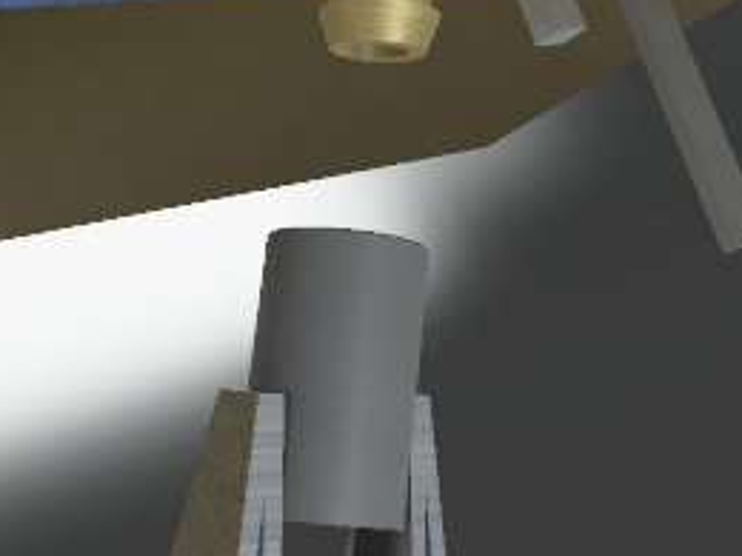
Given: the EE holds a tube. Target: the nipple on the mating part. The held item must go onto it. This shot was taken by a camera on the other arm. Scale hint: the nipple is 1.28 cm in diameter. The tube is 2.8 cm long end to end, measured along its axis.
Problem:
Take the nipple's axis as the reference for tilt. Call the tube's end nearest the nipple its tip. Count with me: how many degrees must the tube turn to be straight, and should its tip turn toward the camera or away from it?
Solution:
5 degrees, toward the camera.
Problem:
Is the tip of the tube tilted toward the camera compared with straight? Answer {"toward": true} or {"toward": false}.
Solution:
{"toward": false}
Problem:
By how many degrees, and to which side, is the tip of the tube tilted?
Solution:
3° to the right
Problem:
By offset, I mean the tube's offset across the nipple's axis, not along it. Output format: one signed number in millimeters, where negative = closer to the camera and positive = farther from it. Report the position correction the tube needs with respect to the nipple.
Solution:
-3.5
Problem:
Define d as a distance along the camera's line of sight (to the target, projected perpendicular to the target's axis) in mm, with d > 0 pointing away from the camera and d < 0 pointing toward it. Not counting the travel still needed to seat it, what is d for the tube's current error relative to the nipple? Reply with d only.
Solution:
3.5
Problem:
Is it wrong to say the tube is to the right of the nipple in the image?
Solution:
Yes
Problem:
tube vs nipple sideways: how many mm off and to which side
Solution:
2.0 mm, left
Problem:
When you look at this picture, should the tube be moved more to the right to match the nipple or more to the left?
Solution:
right
